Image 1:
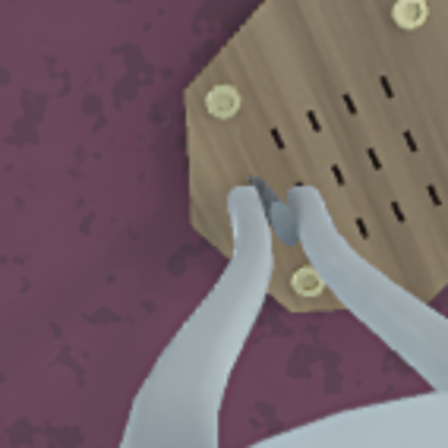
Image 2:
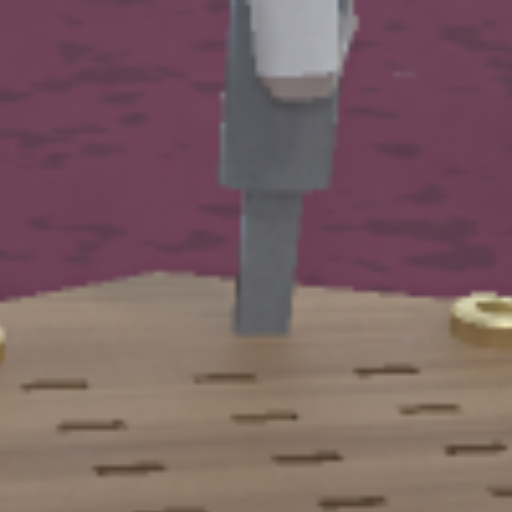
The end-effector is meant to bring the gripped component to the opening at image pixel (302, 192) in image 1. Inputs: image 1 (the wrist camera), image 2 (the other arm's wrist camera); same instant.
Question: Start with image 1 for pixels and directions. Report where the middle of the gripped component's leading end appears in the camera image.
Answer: (253, 184)
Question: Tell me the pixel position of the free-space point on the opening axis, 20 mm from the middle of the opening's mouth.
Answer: (321, 217)
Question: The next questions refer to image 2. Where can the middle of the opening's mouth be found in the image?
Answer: (224, 377)
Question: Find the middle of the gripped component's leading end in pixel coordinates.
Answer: (260, 333)
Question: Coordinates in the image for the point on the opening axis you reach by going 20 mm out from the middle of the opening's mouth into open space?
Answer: (242, 96)
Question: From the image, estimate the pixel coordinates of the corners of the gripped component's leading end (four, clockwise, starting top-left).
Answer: (231, 331), (285, 330), (289, 334), (235, 336)
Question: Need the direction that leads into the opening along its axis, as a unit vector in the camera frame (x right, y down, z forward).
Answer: [-0.13, 0.89, 0.44]
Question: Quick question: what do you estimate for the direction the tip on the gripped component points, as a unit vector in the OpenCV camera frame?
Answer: [-0.16, 0.87, 0.48]
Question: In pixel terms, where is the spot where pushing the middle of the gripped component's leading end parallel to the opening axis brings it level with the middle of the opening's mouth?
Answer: (260, 335)
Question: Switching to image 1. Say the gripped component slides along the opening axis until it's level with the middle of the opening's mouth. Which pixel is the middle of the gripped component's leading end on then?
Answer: (253, 184)
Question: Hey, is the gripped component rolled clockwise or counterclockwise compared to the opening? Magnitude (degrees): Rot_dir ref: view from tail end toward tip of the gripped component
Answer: Can't tell exactly from this view: somewhere between 30 deg clockwise and 7 deg counterclockwise. A closer look or another angle would help.
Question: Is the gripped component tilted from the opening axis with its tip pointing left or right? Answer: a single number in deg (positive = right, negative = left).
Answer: -2
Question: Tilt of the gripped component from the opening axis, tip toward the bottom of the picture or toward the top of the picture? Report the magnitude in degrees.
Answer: down, 1 deg
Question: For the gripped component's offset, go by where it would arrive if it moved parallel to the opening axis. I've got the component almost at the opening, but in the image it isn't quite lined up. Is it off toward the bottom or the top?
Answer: top
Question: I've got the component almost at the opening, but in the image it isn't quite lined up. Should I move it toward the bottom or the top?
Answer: bottom
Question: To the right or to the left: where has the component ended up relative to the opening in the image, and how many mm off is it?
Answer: To the left, 10.1 mm
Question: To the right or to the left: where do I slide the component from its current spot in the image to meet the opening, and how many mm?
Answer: To the right, 10.1 mm
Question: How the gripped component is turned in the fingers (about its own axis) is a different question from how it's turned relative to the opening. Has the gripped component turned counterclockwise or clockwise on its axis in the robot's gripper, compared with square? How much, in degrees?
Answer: Hard to tell from this view: probably between 9 deg counterclockwise and 45 deg counterclockwise. I'd look again from closer, or from another side.
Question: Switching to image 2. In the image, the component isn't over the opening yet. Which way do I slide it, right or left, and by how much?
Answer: Left, 2.3 mm
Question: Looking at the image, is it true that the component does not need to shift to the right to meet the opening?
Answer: Yes
